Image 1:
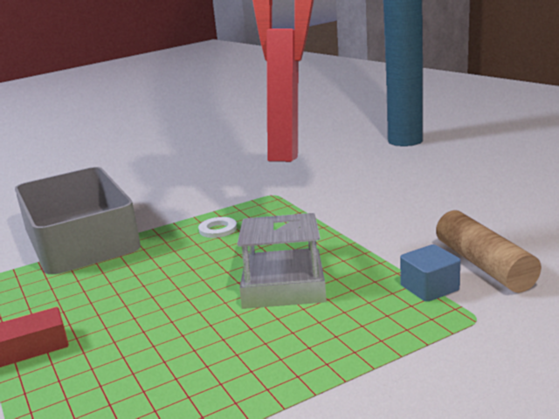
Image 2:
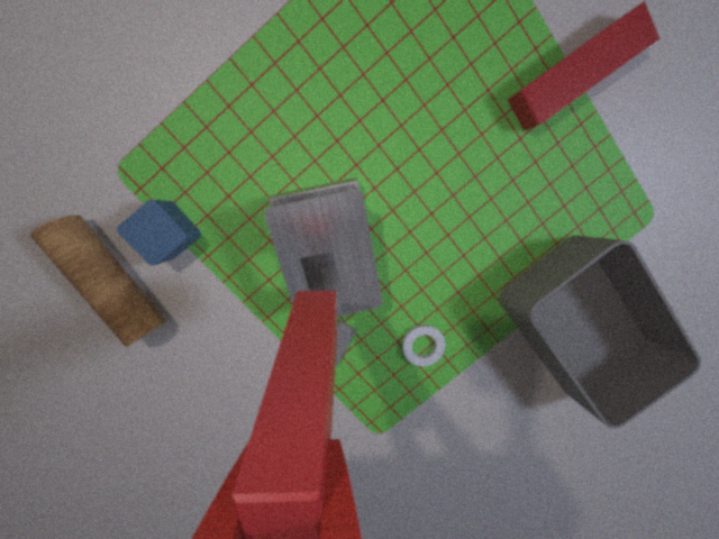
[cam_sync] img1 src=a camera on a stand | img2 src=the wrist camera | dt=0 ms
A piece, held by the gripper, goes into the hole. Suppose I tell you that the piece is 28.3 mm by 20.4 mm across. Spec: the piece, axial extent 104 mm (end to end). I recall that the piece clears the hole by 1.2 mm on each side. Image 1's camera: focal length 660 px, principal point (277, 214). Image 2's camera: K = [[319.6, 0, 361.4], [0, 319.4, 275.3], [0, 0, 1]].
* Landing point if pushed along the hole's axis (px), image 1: (288, 224)
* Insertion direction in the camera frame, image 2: [-0.11, -0.38, 0.92]
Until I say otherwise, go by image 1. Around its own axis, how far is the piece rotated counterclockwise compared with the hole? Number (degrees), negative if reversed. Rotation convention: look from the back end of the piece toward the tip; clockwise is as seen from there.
-11.2
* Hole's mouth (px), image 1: (286, 224)
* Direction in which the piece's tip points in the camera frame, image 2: [-0.03, -0.42, 0.90]
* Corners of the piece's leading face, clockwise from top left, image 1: (268, 161), (275, 158), (296, 158), (290, 162)
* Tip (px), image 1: (282, 160)
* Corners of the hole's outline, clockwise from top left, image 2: (299, 258), (332, 251), (341, 290), (310, 297)
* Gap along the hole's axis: 55.0 mm
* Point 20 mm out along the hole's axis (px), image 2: (321, 286)
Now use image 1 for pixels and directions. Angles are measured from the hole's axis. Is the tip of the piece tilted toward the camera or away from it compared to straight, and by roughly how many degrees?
Toward the camera, 1.8°
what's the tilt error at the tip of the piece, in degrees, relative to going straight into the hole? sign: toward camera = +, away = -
+1.8°
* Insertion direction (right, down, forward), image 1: [0.09, 0.97, 0.23]
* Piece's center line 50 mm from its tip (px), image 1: (283, 98)
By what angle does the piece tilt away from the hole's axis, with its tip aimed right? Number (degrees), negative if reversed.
-4.9
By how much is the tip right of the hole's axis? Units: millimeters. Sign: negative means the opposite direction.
1.3
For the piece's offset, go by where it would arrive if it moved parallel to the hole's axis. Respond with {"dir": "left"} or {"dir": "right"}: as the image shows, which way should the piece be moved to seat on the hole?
{"dir": "left"}
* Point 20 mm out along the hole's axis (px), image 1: (284, 201)
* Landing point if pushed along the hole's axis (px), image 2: (319, 274)
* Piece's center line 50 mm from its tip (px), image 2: (307, 378)
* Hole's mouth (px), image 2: (321, 275)
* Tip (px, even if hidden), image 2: (318, 312)
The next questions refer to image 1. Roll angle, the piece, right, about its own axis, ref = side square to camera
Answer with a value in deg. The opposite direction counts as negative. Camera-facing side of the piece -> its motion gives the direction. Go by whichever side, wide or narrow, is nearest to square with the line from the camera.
-11.1
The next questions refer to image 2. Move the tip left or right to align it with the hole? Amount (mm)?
Right, 1.4 mm
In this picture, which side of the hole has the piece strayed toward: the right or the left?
It has strayed toward the left.
